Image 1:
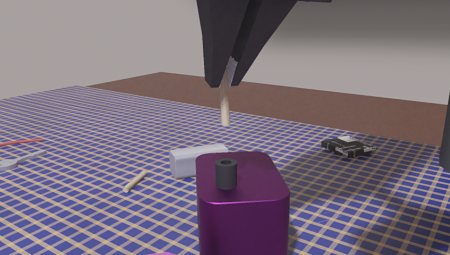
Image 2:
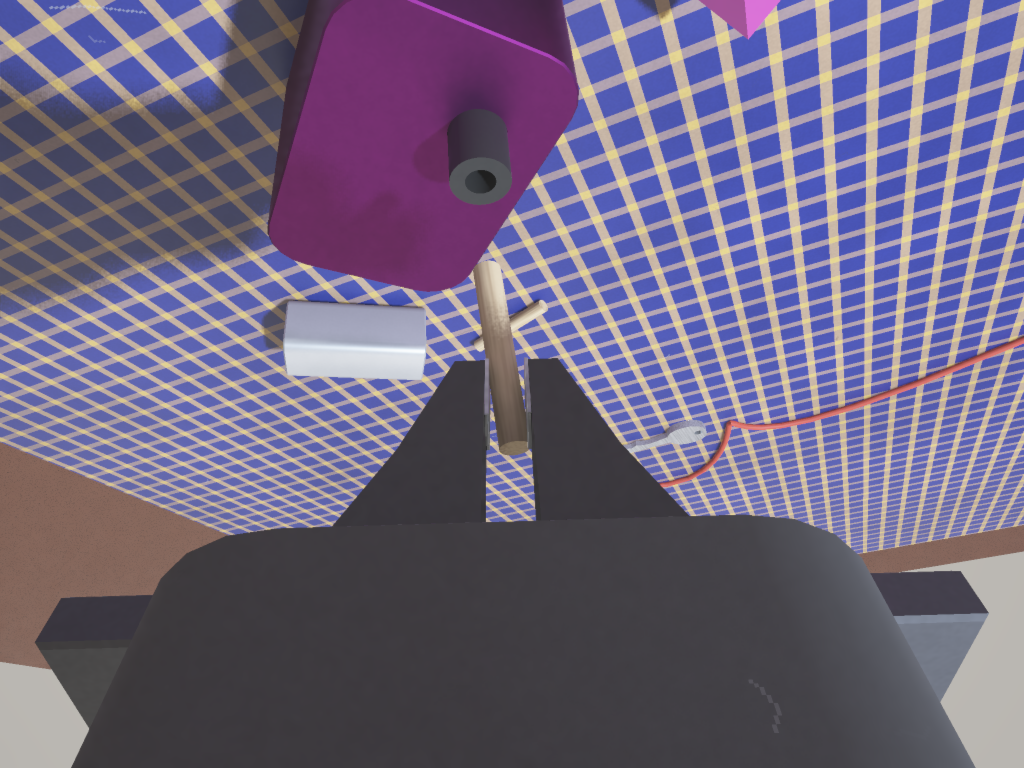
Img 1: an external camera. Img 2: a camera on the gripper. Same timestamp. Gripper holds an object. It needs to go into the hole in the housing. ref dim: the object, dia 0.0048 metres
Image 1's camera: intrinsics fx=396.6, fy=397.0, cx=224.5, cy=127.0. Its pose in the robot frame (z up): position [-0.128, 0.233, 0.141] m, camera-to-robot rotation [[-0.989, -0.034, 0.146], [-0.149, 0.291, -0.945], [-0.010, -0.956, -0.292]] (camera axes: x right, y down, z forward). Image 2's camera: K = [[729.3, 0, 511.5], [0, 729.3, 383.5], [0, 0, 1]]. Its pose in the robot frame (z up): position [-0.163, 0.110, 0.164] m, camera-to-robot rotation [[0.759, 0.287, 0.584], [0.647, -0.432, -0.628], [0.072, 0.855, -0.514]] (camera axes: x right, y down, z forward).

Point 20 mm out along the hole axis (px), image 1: (225, 126)
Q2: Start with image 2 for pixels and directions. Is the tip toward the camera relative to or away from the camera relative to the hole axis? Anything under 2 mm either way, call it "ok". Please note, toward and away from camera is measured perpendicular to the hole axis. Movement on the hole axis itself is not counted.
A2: ok
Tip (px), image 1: (225, 124)
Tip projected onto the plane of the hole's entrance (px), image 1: (226, 162)
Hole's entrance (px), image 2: (480, 182)
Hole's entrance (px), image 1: (226, 162)
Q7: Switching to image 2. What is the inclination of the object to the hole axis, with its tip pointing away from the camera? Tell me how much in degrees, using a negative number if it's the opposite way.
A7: -0.2
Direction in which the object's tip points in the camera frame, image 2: [-0.14, -0.85, 0.51]
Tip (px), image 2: (486, 269)
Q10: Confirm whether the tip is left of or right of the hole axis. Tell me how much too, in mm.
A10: 0 mm
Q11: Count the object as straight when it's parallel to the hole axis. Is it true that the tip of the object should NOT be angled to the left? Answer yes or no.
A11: yes
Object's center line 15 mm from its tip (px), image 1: (223, 96)
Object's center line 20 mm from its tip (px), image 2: (502, 366)
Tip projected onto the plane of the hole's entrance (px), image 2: (480, 181)
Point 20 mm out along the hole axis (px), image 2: (486, 263)
